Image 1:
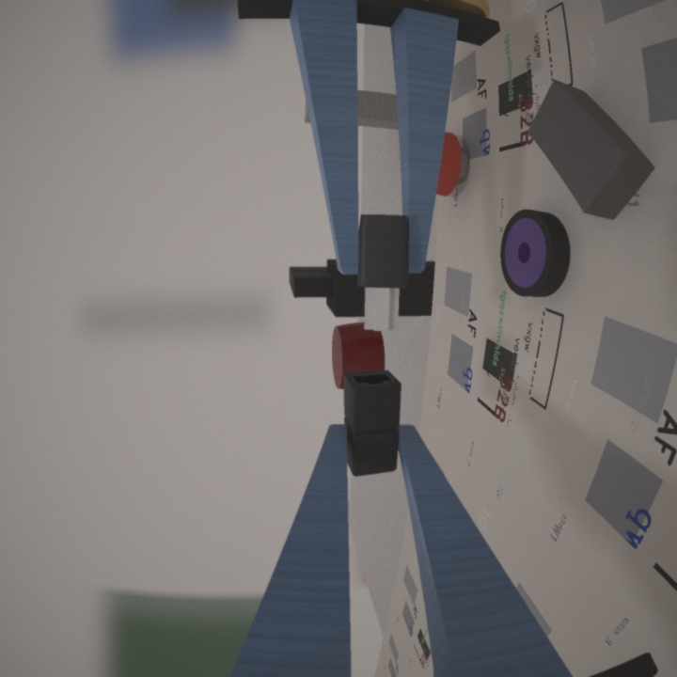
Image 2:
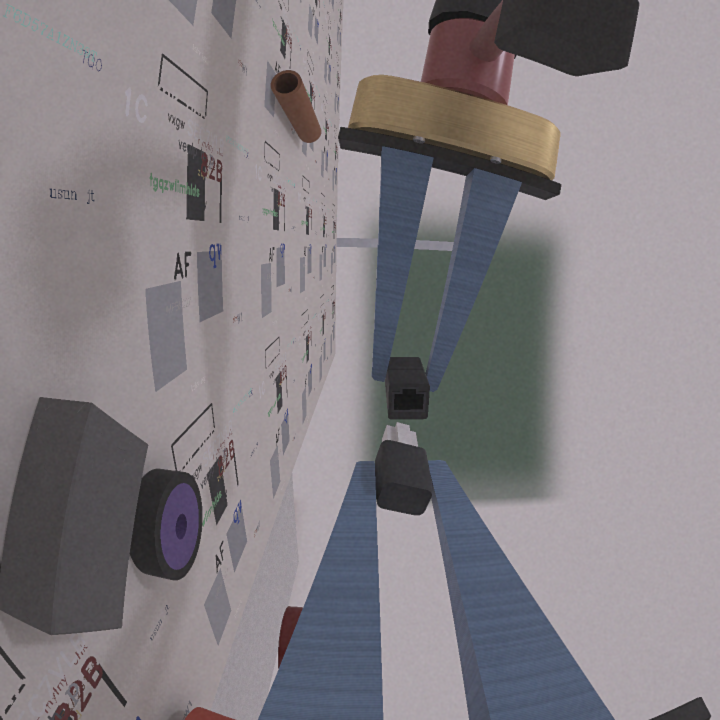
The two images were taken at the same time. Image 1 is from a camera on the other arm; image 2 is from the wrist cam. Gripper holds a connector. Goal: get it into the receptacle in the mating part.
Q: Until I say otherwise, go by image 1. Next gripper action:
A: Roll the connector 15 degrees anticlockwise, as seen from its back end. Move the connector 2.9 mm to the left and 7.9 mm toward the viewer. Then push it straight in.
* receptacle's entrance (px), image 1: (371, 378)
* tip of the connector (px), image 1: (380, 328)
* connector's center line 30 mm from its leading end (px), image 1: (382, 243)
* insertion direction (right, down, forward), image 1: [0.01, 0.97, 0.23]
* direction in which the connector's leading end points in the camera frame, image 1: [-0.01, 0.97, 0.23]
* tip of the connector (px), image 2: (398, 435)
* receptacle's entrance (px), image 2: (408, 401)
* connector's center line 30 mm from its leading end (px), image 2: (402, 481)
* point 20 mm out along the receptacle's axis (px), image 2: (413, 424)
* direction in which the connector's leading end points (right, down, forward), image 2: [0.04, -0.33, 0.94]
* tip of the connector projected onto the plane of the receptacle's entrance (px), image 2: (396, 416)
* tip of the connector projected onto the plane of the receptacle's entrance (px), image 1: (379, 371)
